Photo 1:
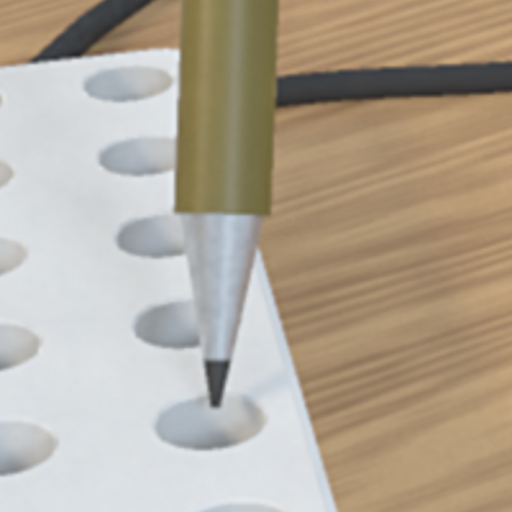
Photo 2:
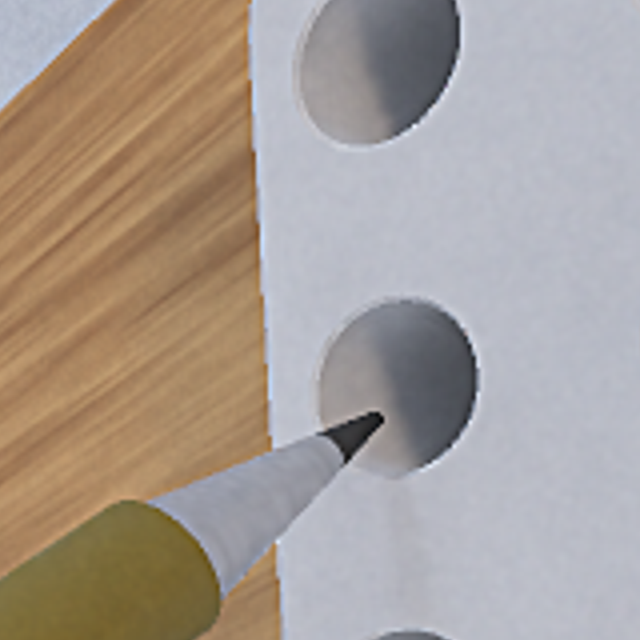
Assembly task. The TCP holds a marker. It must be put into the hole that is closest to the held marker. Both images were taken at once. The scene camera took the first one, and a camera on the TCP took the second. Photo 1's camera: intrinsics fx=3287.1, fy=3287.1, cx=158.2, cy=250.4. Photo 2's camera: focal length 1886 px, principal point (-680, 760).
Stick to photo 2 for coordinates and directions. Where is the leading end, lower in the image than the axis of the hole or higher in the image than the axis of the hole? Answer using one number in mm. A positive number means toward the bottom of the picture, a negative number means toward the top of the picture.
2.3
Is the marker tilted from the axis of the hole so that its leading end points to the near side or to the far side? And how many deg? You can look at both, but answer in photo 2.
Near side, 7°
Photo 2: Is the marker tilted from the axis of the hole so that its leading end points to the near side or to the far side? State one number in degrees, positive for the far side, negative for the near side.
-7
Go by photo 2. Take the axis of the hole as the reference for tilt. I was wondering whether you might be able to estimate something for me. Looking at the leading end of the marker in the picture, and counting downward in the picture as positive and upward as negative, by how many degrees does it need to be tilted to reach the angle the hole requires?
+27°
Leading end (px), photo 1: (215, 407)
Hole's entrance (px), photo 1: (210, 420)
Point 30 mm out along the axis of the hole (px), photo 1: (192, 209)
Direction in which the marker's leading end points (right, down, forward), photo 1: [-0.04, 1.00, 0.00]
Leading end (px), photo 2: (377, 417)
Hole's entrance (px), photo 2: (390, 388)
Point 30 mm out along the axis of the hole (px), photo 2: (123, 398)
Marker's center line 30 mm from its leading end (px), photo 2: (106, 603)
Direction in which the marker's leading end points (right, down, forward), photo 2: [0.83, -0.53, 0.20]
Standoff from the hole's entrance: 0.4 mm
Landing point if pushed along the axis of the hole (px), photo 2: (380, 417)
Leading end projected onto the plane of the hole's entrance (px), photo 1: (215, 410)
